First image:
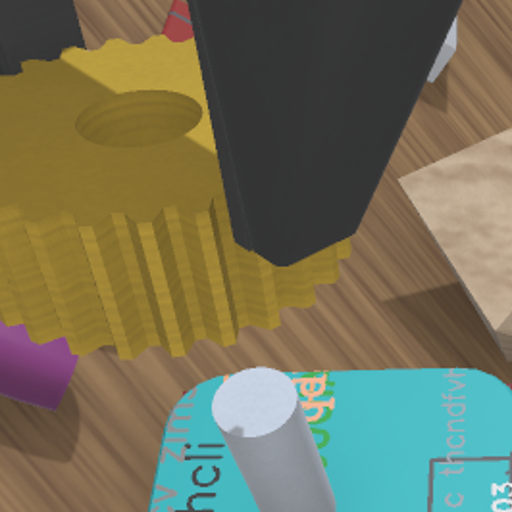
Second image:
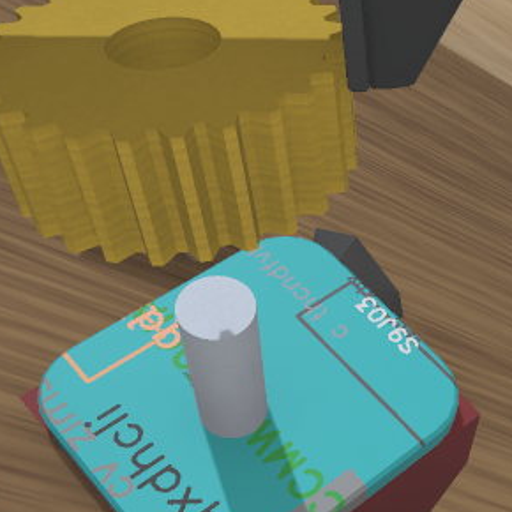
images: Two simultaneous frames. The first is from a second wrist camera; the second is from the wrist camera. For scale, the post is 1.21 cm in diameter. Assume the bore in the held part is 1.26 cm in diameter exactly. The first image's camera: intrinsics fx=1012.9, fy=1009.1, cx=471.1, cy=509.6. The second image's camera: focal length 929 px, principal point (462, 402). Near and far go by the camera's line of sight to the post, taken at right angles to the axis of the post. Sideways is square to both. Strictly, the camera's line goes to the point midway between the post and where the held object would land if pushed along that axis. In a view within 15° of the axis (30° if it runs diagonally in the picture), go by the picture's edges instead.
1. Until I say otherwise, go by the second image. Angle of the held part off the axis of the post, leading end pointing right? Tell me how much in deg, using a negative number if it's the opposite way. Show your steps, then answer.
Leading end at (191, 160)
10 mm back along its center line: (173, 84)
If it were straight, that would be at (179, 95)
The difference has a component of 4.8 px left
At about 9.12 px/mm, that's 4.8 / 9.12 = 0.5 mm
Its tail end leans asin(0.5 / 10) = 3° that way, so its leading end points right
=> 3
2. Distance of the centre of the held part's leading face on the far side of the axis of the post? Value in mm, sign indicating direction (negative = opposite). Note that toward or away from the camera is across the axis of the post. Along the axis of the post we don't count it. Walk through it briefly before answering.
The second image: leading end at (191, 160), post at (215, 307)
The first image: leading end at (171, 245), post at (254, 401)
Let g be the gap along the axis, d the offset away from the second image's camera, and s the offset to the right in the second image
s ≈ 0.0 mm
In the second image it looks 17.9 mm out along the axis: 0.6 g + 0.8 d = 17.9
In the first image it looks -1.7 mm across the axis (right is positive): 0.8 d + 0.6 s = -1.7
Solving: g = 32.7 mm, d = -2.1 mm
=> -2.1
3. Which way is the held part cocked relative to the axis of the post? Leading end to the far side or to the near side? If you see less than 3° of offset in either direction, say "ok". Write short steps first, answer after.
If it were straight, the held part would be seen about 45° from end-on
It's seen about 59° from end-on
Its tail end leans 59 - 45 = 14° to the far side, so its leading end points to the near side
=> Near side
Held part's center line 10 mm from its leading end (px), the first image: (150, 162)
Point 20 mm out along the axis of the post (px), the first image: (214, 307)
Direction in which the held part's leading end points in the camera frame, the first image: [0.00, 0.68, 0.73]
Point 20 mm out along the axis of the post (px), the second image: (200, 218)
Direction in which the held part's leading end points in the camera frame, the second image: [-0.01, 0.68, 0.73]
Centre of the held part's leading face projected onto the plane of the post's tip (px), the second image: (218, 318)
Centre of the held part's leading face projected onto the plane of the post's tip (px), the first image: (245, 413)
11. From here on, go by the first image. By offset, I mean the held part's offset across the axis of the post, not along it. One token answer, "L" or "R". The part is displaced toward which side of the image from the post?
L
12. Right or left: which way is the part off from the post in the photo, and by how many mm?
Left, 1.8 mm
